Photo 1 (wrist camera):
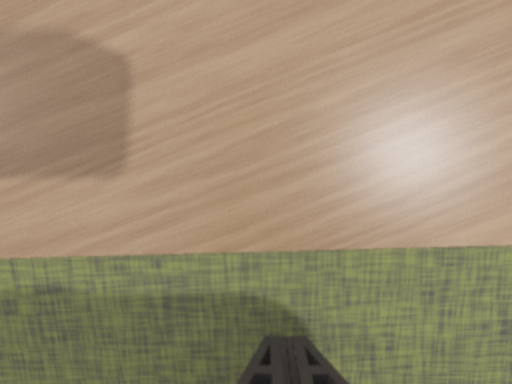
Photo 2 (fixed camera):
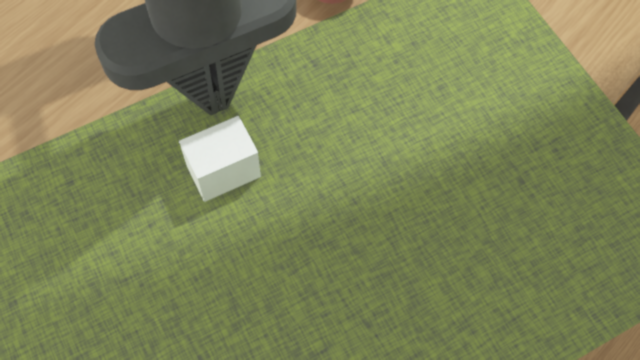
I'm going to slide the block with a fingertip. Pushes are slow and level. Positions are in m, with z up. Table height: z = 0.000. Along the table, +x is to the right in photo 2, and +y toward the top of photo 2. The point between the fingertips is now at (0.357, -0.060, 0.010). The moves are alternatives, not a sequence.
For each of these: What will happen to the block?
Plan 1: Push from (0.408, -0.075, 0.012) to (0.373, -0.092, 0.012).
It slides, and turns counterclockwise by about 10° (seen from above).
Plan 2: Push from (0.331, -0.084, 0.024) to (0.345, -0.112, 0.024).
It slides, and turns counterclockwise by about 15° (seen from above).
